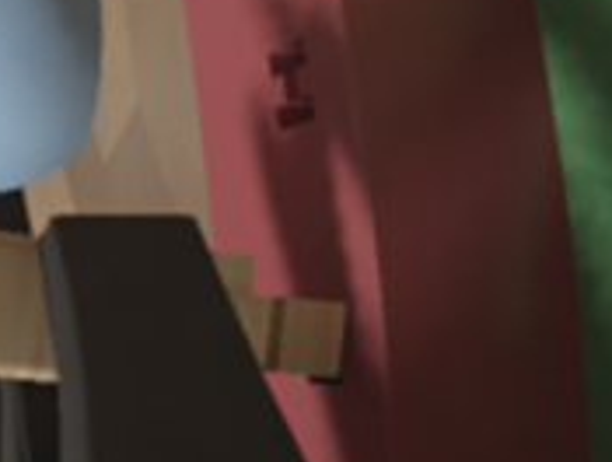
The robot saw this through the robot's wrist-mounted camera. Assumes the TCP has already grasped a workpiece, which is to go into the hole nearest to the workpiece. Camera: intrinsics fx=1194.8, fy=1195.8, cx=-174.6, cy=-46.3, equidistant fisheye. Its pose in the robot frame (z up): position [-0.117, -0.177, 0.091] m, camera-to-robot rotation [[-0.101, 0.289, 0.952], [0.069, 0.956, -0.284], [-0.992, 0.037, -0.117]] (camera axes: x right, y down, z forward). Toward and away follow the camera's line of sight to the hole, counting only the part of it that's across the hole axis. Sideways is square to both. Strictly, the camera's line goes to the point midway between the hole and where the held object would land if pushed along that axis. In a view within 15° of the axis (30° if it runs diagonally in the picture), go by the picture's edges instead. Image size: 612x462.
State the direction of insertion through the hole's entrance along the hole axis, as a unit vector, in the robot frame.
[0.00, 0.00, -1.00]
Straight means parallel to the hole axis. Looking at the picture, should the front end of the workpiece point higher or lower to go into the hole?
higher
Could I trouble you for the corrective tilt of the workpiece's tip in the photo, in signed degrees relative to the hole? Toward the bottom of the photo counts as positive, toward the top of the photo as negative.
-13°
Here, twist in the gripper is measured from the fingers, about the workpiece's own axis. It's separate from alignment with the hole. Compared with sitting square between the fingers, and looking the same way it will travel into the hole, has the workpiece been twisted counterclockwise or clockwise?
clockwise
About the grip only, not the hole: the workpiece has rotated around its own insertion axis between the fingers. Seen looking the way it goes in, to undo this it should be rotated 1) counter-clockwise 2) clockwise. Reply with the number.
1
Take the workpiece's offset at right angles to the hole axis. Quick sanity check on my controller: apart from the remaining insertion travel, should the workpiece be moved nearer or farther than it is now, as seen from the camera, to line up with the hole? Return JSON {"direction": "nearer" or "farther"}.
{"direction": "farther"}
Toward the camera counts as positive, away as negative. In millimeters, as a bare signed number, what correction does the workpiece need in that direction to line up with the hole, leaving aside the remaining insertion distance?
-4.9
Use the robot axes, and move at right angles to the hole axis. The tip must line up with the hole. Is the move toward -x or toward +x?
+x
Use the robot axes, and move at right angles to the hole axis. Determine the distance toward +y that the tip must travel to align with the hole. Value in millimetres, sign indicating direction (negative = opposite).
1.4
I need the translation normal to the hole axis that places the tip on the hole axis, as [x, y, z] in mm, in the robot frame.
[4.8, 1.4, 0.0]
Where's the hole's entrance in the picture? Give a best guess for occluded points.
(321, 349)
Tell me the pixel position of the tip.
(324, 340)
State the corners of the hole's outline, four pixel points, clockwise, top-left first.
(301, 315), (335, 313), (341, 385), (307, 383)
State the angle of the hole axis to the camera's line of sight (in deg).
61
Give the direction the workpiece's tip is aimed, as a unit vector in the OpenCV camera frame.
[0.98, 0.18, 0.05]
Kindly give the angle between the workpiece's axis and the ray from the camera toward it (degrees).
60
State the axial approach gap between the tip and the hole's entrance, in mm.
2.2
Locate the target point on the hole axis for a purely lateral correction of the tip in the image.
(304, 352)
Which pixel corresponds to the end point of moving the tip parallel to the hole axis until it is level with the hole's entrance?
(342, 336)
